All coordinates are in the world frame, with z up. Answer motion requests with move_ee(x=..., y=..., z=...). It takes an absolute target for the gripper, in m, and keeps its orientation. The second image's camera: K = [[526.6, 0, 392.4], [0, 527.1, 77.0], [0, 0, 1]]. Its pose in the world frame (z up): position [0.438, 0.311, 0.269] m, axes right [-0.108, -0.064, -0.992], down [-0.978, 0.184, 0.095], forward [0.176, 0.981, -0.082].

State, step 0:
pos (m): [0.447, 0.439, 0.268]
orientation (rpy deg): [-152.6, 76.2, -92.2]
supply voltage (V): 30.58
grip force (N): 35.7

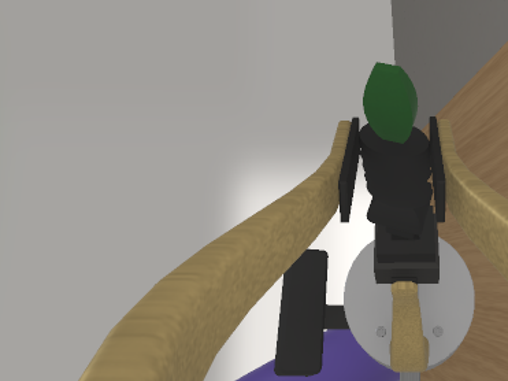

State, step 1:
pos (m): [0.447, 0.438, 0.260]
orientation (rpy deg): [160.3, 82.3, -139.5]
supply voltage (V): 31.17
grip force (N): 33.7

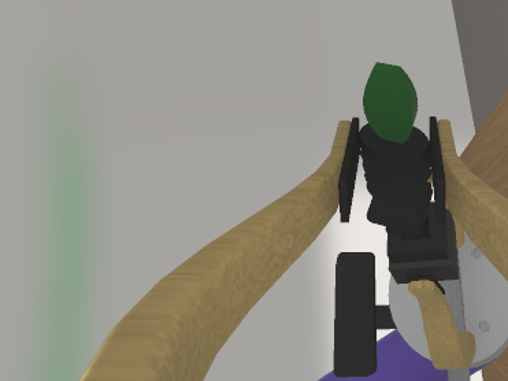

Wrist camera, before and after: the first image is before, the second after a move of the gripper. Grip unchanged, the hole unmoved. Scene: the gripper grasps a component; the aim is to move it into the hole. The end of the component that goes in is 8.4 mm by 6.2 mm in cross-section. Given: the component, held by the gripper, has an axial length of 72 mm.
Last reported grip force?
33.7 N

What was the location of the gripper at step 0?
[0.447, 0.439, 0.268]
